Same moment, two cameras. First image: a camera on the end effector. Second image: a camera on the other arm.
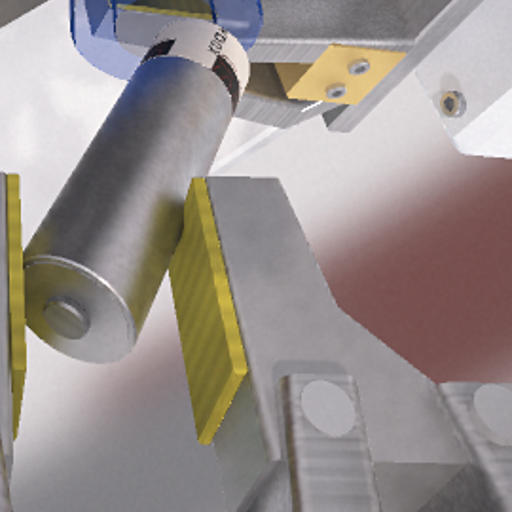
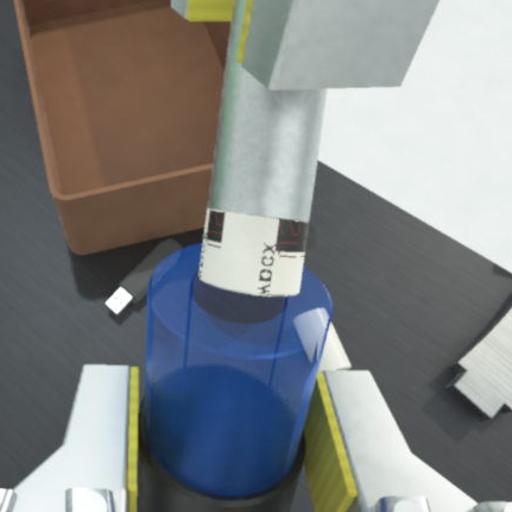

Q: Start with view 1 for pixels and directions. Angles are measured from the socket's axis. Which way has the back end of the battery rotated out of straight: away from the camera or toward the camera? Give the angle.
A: Toward the camera, 20°

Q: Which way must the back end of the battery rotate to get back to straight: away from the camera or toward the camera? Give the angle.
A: Away from the camera, 20°

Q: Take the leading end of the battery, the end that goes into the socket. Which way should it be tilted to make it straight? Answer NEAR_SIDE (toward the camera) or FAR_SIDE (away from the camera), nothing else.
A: NEAR_SIDE

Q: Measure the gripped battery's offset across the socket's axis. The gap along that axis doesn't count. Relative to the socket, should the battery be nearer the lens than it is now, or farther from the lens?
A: Nearer

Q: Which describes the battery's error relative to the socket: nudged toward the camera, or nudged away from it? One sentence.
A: It's nudged away from the camera.

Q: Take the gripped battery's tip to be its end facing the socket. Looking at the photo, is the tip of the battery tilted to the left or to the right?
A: To the right.

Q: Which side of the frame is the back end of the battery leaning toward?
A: Left

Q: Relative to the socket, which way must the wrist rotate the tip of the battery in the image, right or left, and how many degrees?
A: Left, 21 degrees

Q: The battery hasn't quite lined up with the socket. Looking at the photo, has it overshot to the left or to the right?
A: It has overshot to the right.
